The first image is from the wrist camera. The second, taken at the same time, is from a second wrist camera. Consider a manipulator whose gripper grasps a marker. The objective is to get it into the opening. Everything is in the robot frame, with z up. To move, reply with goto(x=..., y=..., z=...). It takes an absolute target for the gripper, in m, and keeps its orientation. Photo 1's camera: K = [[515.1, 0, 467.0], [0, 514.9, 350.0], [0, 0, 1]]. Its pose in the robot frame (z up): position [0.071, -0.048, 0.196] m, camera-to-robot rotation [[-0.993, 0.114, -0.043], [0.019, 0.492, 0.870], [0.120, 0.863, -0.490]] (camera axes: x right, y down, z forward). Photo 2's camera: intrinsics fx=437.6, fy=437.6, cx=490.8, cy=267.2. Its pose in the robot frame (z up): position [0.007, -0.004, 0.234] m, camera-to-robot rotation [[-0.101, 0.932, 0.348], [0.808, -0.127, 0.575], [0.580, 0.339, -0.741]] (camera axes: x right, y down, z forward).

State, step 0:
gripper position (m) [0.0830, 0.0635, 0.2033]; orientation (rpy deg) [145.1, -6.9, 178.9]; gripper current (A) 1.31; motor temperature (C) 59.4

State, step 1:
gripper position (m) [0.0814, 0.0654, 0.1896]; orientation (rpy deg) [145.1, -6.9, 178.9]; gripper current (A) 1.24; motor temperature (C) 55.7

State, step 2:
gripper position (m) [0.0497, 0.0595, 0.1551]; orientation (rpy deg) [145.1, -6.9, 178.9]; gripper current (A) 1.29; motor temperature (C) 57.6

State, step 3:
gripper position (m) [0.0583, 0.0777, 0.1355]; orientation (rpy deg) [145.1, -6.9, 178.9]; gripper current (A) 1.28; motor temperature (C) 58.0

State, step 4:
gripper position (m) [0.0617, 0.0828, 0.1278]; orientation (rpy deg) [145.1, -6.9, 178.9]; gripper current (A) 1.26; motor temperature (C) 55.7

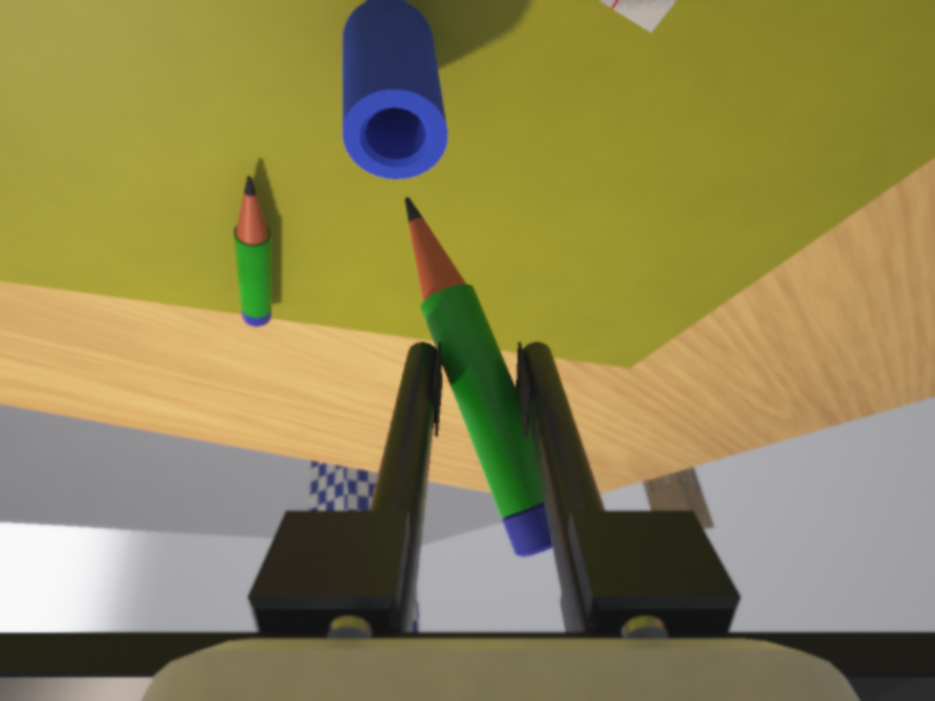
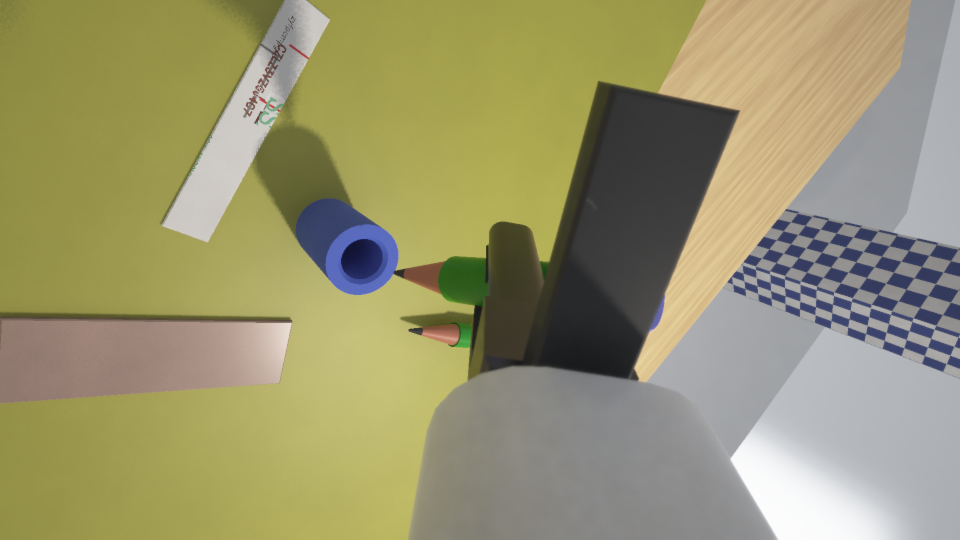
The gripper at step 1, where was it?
[0.0814, 0.0654, 0.1896]
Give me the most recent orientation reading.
[145.1, -6.9, 178.9]
